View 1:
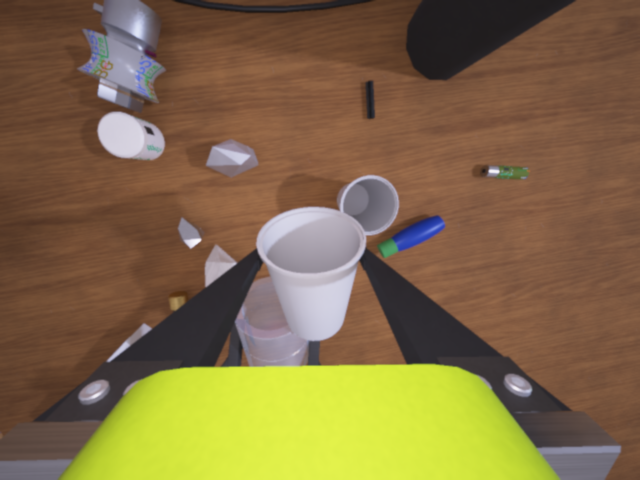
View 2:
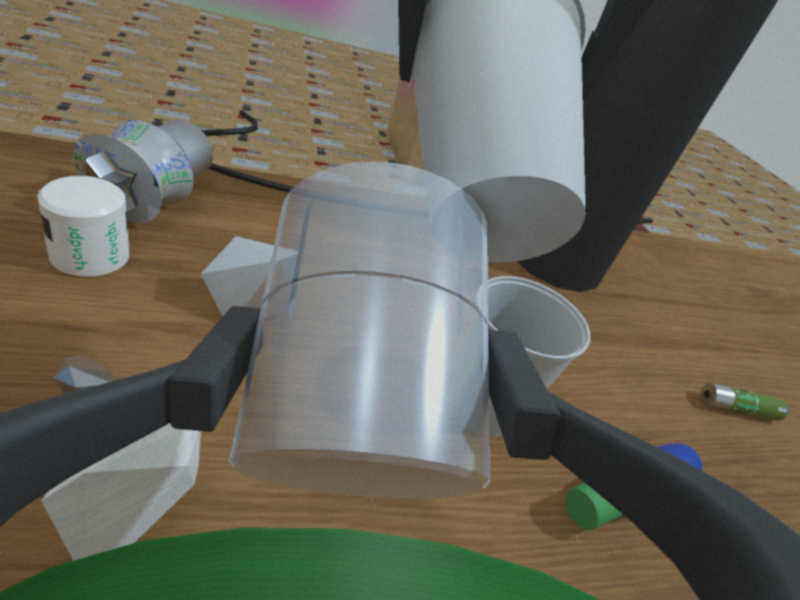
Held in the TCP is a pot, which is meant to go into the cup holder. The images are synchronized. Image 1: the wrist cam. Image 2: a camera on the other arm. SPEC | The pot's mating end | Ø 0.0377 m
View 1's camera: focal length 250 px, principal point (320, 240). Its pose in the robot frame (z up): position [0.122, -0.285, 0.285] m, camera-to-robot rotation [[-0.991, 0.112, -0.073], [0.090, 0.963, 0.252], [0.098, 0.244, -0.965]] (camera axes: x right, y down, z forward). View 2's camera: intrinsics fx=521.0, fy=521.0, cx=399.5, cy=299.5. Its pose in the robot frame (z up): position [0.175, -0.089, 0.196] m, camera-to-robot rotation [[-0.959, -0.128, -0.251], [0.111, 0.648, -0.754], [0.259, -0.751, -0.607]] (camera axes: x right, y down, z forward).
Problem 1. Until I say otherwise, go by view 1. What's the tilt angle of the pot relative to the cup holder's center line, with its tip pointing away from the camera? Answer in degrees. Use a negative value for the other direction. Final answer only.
0
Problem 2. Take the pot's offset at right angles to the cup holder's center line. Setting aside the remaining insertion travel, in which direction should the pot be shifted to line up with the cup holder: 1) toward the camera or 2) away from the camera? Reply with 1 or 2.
2
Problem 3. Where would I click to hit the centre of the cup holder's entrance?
(272, 303)
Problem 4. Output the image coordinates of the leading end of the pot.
(315, 313)
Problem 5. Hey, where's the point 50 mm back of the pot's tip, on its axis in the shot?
(312, 258)
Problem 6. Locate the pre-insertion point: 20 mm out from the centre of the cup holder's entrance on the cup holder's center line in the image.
(269, 284)
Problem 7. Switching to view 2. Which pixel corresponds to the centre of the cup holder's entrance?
(384, 231)
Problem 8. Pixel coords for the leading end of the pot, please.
(506, 224)
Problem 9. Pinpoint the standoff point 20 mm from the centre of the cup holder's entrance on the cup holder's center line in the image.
(389, 170)
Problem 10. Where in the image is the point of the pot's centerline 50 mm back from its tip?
(495, 81)
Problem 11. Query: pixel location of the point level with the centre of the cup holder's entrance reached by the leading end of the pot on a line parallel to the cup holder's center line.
(506, 229)
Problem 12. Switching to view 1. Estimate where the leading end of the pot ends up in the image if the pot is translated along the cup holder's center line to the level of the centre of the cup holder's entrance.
(315, 315)
